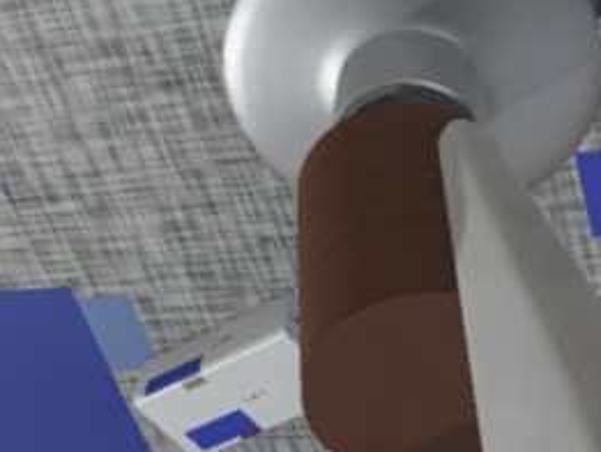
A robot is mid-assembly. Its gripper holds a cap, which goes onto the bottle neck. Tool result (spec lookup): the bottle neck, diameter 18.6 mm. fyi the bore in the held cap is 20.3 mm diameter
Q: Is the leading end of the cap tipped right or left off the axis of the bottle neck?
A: Left

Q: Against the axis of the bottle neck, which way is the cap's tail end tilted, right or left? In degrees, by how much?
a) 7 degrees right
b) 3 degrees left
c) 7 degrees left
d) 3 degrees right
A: a

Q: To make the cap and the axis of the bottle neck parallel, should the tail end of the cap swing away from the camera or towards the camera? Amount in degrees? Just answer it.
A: Away, 2 degrees

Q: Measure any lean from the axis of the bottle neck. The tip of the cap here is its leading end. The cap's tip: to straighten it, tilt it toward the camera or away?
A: Toward, by 2°.

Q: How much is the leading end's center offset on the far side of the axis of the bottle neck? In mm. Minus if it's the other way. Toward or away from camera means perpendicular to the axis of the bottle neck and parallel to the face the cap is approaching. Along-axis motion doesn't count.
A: +0.5
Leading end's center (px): x=402, y=190
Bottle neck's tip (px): x=406, y=144
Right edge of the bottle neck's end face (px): x=485, y=149
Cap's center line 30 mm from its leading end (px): x=429, y=386
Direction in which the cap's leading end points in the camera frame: [0.00, -0.47, 0.88]
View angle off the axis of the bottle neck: 38 degrees

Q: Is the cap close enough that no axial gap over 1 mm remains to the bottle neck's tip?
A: No
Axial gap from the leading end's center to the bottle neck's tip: 7.8 mm
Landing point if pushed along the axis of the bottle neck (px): x=405, y=148
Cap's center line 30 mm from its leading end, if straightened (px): x=392, y=395
